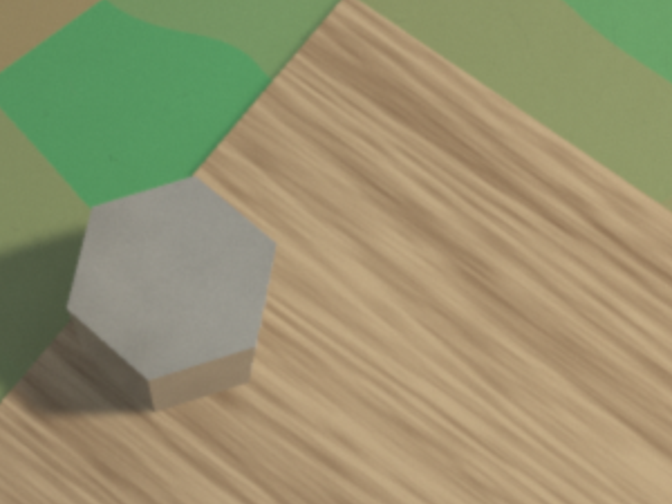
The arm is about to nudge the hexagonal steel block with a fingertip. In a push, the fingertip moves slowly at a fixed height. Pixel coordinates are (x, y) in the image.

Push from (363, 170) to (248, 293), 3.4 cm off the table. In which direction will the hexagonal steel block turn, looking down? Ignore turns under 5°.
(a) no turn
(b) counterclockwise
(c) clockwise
c
